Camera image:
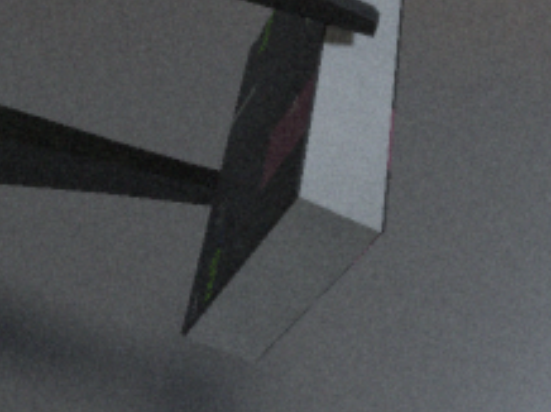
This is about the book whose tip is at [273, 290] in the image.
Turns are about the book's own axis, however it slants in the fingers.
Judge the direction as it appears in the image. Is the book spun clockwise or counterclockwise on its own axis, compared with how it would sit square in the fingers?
Clockwise
